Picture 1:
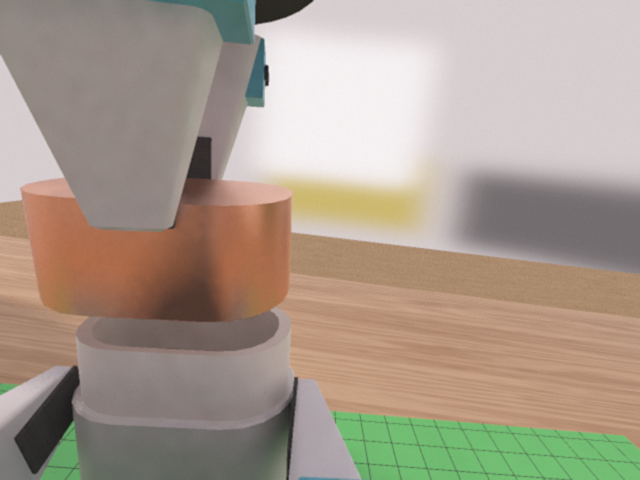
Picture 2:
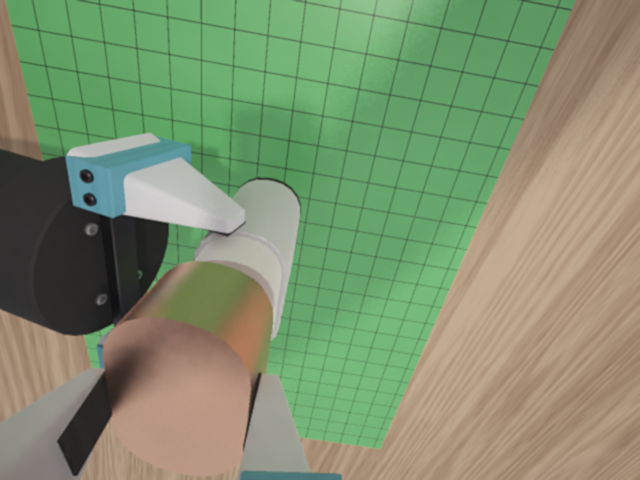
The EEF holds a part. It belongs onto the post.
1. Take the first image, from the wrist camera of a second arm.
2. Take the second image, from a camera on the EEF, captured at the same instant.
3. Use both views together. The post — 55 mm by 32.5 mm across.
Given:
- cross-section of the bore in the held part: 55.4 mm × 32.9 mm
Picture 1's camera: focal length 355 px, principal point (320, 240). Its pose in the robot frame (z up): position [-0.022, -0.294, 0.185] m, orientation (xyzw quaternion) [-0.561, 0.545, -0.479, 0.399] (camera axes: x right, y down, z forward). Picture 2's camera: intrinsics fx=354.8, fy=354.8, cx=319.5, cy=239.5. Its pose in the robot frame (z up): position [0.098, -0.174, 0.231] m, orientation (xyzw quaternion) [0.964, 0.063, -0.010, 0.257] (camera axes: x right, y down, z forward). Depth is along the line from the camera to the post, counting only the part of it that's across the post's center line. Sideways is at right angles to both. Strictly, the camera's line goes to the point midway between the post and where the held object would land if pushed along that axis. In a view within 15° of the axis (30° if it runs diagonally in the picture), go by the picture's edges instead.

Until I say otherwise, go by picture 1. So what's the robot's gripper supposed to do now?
Swing the part's tail end 4° to the far side, pivoting on its leading end. Move the part 3.6 mm right. Then push it straight on.
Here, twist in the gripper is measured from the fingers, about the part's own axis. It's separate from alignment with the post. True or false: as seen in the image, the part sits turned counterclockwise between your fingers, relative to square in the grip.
False
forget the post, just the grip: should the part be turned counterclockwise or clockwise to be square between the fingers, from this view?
counterclockwise
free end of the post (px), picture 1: (190, 322)
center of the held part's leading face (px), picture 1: (175, 284)
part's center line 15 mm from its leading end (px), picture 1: (172, 229)
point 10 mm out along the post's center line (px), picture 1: (190, 287)
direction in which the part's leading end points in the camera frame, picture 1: [-0.06, 0.96, 0.28]
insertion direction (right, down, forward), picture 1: [-0.06, 0.97, 0.22]
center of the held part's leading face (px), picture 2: (213, 340)
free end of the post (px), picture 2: (225, 325)
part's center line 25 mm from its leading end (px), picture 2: (178, 405)
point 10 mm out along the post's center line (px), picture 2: (217, 345)
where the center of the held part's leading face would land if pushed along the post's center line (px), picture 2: (223, 317)
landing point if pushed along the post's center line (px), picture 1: (176, 323)
